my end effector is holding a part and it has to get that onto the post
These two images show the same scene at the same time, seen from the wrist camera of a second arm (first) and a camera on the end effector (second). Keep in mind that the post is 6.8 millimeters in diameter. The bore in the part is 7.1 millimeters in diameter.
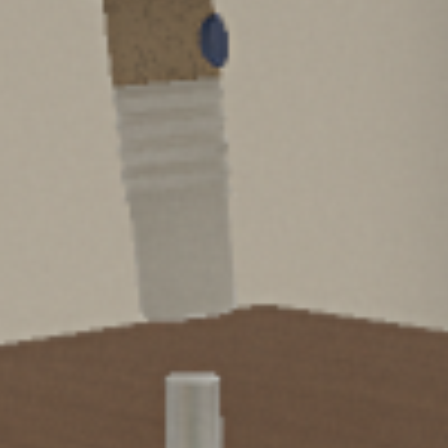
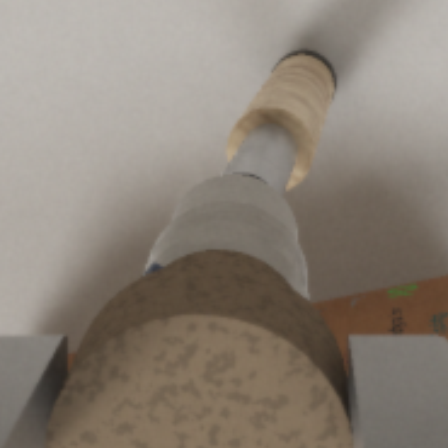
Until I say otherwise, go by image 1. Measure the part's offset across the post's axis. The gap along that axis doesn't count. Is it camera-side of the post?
No.
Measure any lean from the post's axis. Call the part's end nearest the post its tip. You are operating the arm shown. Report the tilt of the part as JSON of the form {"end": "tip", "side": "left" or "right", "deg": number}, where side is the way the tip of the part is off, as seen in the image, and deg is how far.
{"end": "tip", "side": "right", "deg": 4.2}
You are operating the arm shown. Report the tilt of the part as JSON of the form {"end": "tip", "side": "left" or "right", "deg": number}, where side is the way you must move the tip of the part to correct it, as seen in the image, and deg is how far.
{"end": "tip", "side": "left", "deg": 4.2}
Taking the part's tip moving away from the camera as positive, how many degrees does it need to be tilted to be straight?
1.6°
